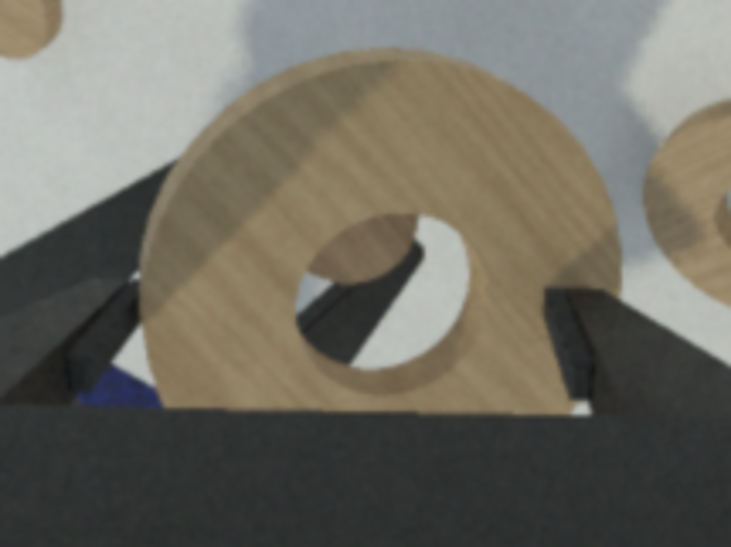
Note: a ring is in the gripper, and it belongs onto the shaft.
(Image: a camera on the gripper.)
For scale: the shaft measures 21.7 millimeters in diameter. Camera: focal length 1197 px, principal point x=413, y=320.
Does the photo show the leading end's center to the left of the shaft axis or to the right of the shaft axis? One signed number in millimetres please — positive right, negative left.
5.9
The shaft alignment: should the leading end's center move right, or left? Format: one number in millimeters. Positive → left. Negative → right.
5.9
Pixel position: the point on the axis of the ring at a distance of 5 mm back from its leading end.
x=387, y=298
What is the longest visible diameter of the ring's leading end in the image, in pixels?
469 px
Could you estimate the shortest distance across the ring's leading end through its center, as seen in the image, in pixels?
426 px
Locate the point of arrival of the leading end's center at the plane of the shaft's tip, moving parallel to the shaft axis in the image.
x=386, y=226
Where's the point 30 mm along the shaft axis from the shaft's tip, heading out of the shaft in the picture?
x=330, y=265
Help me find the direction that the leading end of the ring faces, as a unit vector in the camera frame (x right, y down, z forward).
[-0.24, -0.39, 0.89]
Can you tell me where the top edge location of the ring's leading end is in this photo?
x=381, y=47
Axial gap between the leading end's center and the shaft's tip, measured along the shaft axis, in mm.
Can't tell exactly from nearly end-on: probably 16 to 35 mm. A side view would settle it.
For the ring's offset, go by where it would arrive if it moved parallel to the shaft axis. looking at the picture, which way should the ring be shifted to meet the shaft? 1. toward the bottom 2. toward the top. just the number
2
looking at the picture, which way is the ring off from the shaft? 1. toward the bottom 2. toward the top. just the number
1
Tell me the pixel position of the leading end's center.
x=378, y=283
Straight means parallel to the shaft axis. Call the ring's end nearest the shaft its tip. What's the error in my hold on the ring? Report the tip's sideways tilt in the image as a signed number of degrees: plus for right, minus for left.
-15°
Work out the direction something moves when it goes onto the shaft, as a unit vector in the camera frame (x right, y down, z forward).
[0.01, -0.30, 0.95]
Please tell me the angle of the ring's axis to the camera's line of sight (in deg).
25 degrees
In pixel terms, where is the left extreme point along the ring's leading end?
x=139, y=305
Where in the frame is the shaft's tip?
x=345, y=212
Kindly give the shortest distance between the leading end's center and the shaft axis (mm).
6.3 mm
